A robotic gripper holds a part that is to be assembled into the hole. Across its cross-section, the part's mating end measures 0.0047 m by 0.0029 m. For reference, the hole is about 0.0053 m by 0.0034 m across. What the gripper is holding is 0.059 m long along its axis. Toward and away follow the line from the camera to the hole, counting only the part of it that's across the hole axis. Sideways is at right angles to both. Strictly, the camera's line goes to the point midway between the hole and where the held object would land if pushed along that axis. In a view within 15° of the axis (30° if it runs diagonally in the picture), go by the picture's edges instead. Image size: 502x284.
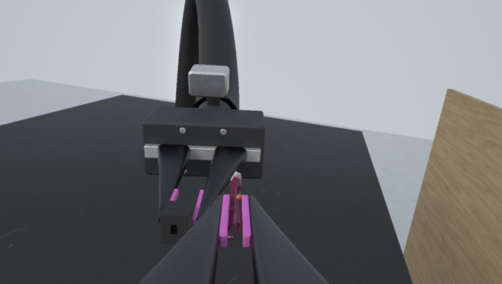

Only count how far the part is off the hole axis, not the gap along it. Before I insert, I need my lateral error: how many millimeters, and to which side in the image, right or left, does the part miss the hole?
20.0 mm, right
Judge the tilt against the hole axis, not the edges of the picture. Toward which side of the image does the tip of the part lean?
Left
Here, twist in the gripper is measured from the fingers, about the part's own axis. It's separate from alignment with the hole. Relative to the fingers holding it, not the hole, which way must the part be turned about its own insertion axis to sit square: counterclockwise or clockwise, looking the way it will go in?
Counterclockwise
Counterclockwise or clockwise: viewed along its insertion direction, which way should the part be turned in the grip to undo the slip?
It should be turned counterclockwise in the grip.
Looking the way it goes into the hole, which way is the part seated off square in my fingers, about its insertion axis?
Clockwise
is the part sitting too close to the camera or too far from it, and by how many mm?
too close to the camera, 41.8 mm
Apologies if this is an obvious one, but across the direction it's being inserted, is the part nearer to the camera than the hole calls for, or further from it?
nearer
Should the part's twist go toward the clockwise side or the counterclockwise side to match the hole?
counterclockwise
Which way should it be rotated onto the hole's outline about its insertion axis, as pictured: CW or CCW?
CCW
